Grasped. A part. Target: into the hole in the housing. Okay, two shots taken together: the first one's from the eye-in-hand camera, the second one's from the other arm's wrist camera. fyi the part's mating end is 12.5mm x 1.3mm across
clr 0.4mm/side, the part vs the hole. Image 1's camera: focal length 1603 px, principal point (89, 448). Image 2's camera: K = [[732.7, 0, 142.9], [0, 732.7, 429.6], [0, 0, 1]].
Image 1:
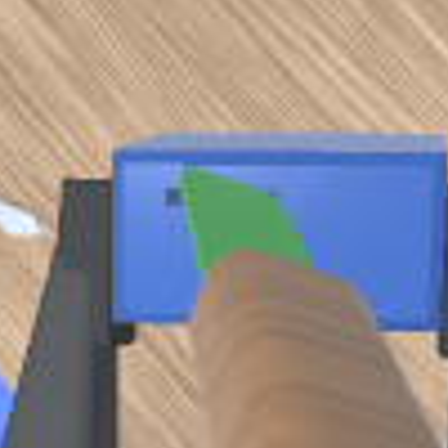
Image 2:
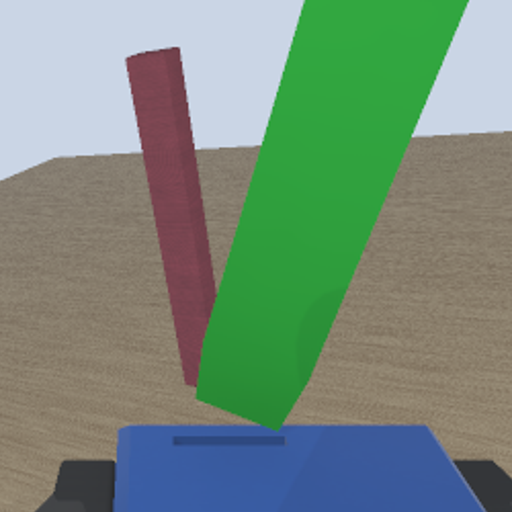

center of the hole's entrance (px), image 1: (221, 198)
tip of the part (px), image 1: (227, 180)
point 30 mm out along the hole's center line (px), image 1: (186, 224)
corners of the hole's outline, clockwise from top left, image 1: (165, 188), (278, 189), (278, 208), (165, 206)
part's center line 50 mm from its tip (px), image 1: (274, 313)
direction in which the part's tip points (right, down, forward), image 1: [0.00, -0.39, 0.92]
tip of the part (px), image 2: (236, 413)
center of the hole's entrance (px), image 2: (229, 441)
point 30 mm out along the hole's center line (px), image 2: (248, 178)
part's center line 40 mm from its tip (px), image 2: (366, 52)
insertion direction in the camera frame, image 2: [0.00, 0.86, 0.51]
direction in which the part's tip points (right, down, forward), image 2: [-0.20, 0.76, 0.62]
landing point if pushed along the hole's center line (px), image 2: (235, 431)
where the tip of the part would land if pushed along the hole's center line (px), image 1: (229, 179)
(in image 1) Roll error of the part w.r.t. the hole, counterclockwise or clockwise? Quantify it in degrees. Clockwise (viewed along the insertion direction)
clockwise, 20.6°
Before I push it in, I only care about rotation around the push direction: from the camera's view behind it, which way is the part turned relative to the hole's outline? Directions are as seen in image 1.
Clockwise
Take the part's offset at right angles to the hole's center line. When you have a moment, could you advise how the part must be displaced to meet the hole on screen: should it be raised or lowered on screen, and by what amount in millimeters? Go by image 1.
Lowered, 2.2 mm
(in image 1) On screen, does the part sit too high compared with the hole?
Yes
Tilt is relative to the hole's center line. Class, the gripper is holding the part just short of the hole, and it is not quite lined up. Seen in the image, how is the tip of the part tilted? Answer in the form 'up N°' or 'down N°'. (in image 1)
up 8.8°
